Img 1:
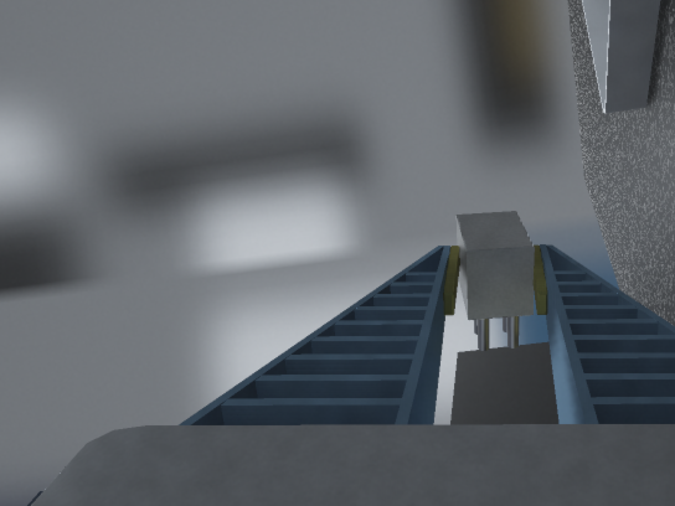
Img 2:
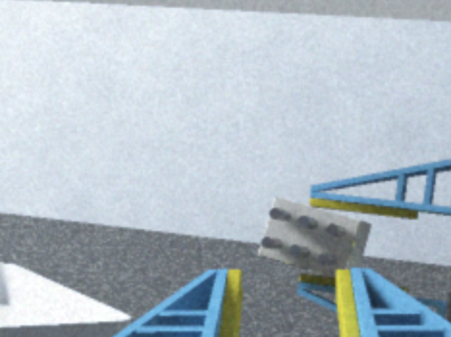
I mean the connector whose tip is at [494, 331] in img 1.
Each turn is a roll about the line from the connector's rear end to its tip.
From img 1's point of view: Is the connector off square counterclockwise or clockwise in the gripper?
counterclockwise
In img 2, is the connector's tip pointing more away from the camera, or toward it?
toward
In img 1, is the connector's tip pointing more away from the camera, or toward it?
away
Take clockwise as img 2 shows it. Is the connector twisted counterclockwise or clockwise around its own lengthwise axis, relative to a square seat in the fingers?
clockwise
